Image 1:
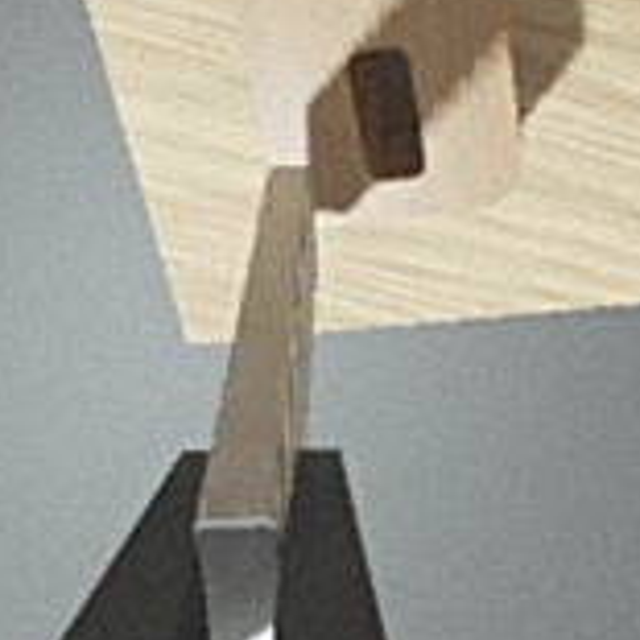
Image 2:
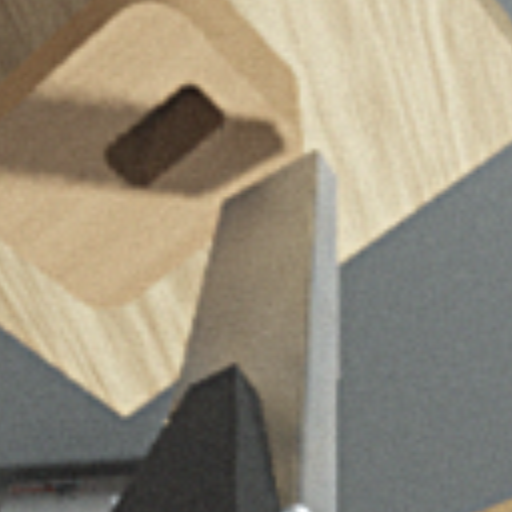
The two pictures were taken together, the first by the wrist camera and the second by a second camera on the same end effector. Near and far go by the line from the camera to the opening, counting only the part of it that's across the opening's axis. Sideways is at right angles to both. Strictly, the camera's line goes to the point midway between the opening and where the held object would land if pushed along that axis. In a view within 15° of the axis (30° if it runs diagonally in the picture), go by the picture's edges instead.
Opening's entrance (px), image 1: (387, 117)
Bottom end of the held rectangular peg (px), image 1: (293, 221)
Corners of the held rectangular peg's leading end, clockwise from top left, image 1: (266, 165), (313, 164), (318, 274), (273, 275)
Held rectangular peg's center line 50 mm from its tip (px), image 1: (271, 389)
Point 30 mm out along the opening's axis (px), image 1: (364, 186)
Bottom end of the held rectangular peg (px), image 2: (279, 191)
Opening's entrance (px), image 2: (163, 138)
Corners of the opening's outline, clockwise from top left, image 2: (96, 156), (190, 78), (231, 119), (139, 194)
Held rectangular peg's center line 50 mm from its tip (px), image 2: (257, 357)
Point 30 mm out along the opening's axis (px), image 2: (148, 233)
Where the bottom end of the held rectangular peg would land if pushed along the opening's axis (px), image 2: (278, 160)
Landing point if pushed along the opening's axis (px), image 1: (304, 195)
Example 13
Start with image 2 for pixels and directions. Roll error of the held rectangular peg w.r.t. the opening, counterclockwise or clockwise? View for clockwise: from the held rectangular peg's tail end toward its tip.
Clockwise
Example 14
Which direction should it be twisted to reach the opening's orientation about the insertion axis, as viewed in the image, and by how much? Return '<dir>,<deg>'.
counterclockwise,9.0
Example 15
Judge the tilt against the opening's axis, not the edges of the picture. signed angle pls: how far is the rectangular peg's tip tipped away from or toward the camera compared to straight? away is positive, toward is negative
+6.2°
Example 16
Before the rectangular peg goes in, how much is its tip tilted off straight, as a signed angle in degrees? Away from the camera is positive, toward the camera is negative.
+6.2°
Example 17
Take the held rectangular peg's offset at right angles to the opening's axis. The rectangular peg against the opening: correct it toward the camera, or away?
toward the camera
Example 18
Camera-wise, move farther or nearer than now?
Nearer
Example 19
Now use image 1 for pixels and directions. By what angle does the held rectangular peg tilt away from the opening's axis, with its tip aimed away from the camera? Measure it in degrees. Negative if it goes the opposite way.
3.2
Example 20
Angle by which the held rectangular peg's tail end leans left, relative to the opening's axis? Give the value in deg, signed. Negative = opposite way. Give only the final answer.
-7.2
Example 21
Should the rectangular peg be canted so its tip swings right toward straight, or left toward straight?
Right
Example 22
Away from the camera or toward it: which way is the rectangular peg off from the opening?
away
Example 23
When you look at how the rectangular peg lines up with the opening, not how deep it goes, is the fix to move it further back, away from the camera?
No
